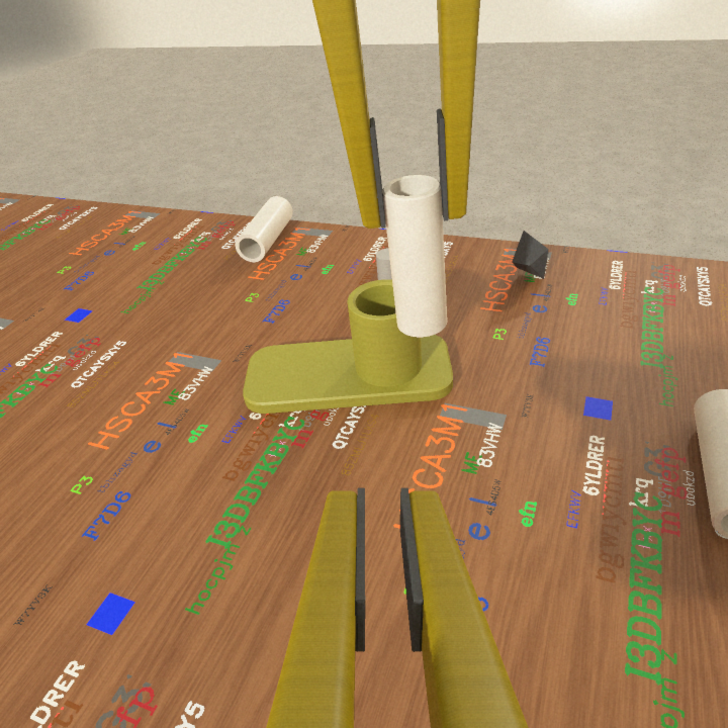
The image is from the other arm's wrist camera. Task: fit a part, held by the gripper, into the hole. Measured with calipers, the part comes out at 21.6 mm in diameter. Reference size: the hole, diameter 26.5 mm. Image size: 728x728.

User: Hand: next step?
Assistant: Tilt the part's tail end 2 degrees to the right, pivoting on its leading end. Move the part 16.9 mm to the left and 25.0 mm further from the camera. Then guide it straight in.
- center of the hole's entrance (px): (383, 298)
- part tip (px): (422, 321)
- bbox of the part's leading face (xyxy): [397, 307, 447, 337]
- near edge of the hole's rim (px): (383, 314)
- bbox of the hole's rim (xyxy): [355, 283, 411, 314]
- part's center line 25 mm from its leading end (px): (418, 271)
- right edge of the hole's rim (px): (411, 296)
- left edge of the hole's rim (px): (355, 300)
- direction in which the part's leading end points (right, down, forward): [0.13, 0.76, 0.63]
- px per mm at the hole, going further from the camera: 1.2
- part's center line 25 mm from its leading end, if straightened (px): (420, 271)
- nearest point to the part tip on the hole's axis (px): (382, 292)
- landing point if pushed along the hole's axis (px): (422, 327)
